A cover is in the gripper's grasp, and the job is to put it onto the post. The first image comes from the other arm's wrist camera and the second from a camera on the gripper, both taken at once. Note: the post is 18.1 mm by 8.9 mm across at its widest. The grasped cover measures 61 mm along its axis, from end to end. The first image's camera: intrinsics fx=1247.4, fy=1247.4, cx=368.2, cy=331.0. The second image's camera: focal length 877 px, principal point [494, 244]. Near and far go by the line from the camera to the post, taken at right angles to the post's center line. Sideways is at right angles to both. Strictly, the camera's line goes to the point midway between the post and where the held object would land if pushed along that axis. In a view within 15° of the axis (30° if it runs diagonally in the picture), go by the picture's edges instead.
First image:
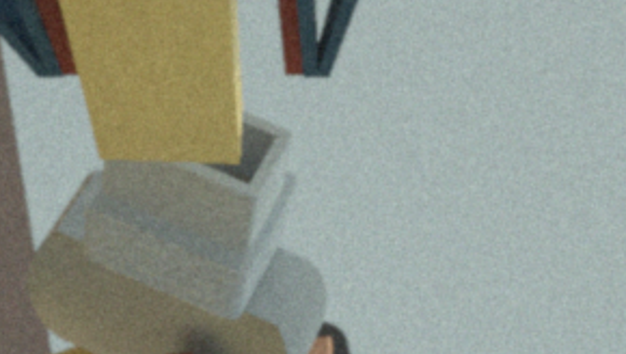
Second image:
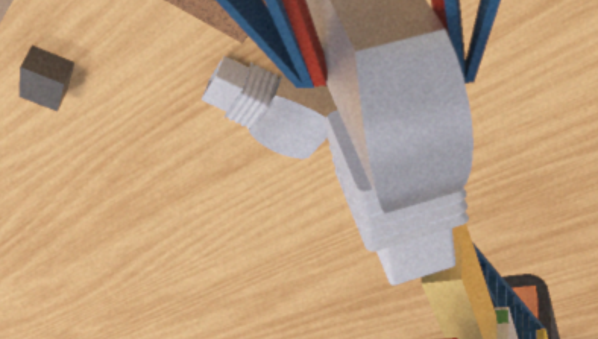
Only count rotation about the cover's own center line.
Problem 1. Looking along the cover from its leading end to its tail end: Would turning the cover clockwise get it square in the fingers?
No
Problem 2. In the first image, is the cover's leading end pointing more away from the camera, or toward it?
Toward
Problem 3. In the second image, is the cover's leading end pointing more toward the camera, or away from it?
Away
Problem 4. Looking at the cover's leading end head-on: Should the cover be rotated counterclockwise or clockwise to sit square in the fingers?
Counterclockwise
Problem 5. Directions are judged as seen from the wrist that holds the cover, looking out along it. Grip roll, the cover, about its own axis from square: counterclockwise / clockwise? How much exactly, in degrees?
Counterclockwise, 22°
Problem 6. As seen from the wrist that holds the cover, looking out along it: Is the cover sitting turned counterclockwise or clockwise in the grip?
Counterclockwise
